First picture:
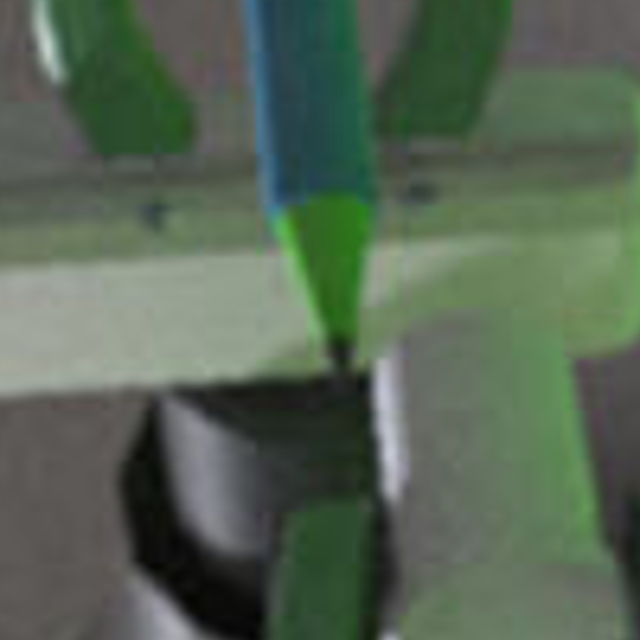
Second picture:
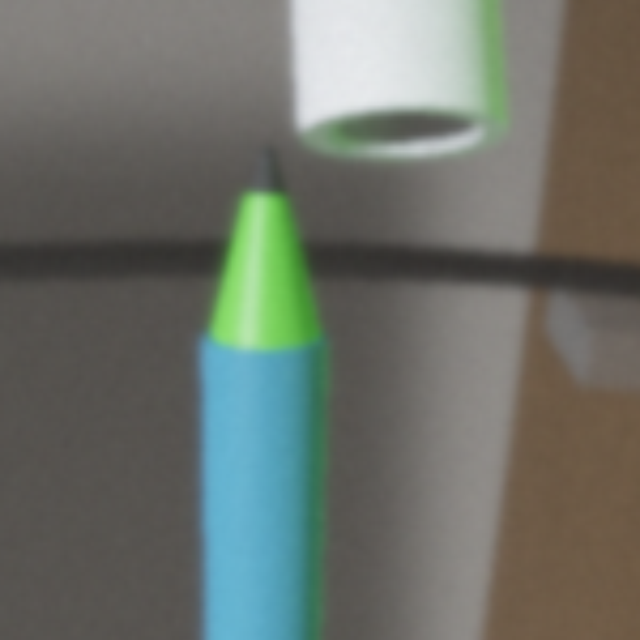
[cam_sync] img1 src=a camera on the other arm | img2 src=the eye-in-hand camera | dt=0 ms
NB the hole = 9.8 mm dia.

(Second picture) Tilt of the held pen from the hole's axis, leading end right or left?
Right
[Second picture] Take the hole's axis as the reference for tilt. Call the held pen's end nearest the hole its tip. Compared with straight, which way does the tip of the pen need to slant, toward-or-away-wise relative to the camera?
Away from the camera
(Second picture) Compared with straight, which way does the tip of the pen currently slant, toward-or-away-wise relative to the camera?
Toward the camera
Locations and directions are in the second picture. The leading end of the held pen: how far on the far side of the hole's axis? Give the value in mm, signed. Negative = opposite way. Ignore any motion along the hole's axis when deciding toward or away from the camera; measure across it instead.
-2
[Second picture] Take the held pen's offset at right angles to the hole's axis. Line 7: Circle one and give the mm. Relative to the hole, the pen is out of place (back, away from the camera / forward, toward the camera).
Forward, toward the camera, 2 mm
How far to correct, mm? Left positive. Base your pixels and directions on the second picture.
-9 mm
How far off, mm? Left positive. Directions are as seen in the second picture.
9 mm
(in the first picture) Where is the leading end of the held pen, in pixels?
x=344, y=385
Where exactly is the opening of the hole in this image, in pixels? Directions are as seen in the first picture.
x=472, y=374
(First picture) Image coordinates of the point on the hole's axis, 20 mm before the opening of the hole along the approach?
x=445, y=197
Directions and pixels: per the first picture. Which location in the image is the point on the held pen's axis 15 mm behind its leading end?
x=324, y=205
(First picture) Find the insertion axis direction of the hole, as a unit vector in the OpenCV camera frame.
[0.12, 0.72, -0.68]
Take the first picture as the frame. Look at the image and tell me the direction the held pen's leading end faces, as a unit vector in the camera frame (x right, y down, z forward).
[0.14, 0.93, -0.34]
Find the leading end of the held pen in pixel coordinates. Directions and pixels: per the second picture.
x=267, y=146
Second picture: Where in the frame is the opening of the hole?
x=403, y=133
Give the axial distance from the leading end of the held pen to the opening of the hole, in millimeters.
1
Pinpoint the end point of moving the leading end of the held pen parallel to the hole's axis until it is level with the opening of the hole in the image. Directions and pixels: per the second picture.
x=266, y=129
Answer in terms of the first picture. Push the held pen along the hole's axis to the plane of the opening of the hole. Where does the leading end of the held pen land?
x=345, y=396
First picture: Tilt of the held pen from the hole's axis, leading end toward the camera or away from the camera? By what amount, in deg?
23° away
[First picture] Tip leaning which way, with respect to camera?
Away from the camera.
